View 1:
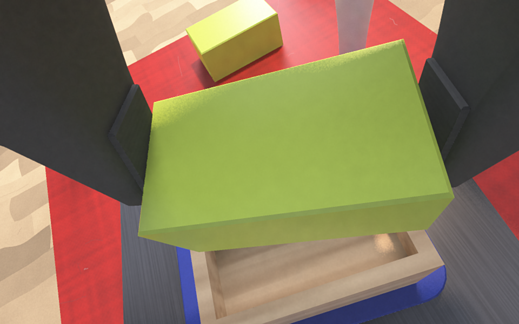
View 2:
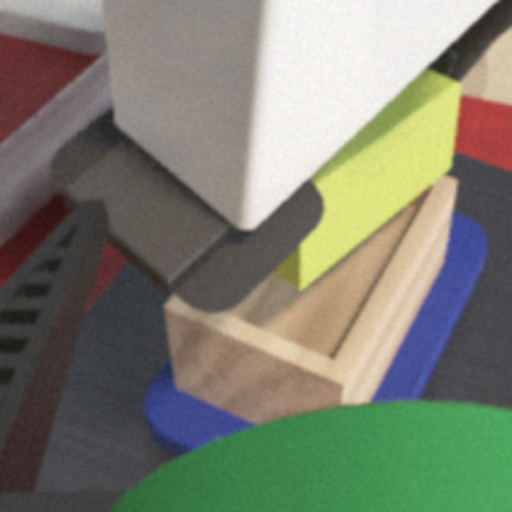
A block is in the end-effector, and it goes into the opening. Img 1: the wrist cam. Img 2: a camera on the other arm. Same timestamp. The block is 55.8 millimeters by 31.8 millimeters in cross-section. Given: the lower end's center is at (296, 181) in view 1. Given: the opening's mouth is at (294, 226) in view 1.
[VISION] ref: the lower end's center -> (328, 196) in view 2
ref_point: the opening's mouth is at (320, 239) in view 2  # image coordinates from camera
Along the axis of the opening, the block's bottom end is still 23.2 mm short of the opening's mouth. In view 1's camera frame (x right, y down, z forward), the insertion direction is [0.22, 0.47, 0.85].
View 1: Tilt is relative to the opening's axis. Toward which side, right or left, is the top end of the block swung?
left
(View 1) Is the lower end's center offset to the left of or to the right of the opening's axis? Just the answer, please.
Right
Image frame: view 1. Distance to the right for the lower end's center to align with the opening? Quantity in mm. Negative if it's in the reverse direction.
-4.6
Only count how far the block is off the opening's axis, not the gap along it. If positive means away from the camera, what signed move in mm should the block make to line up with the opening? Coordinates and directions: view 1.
-4.0 mm
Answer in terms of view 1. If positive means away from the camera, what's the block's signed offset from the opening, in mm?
+4.0 mm
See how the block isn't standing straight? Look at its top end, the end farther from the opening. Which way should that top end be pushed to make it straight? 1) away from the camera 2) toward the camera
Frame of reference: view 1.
1
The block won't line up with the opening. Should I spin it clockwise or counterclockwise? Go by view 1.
Spin it 14.2° counterclockwise.
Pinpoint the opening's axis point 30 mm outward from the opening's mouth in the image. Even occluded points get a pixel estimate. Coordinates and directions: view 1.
(279, 190)
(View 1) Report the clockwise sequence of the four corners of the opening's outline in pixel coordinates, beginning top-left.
(196, 205), (361, 147), (418, 253), (216, 319)
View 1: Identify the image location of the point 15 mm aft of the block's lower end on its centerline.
(282, 160)
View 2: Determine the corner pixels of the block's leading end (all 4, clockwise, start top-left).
(200, 225), (351, 121), (445, 170), (300, 289)
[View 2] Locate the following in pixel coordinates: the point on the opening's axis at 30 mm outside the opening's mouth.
(323, 158)
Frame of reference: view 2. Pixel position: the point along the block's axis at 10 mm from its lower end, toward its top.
(329, 164)
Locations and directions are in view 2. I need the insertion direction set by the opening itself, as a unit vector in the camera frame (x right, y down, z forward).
[-0.07, 0.70, 0.71]
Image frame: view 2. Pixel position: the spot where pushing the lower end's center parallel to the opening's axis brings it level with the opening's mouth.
(325, 257)
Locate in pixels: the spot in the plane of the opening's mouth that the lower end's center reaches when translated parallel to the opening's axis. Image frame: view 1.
(304, 211)
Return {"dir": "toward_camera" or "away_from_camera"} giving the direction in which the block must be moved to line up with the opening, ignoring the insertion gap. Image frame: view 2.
{"dir": "away_from_camera"}
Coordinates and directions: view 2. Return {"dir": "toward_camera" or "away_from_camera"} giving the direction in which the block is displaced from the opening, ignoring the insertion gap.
{"dir": "toward_camera"}
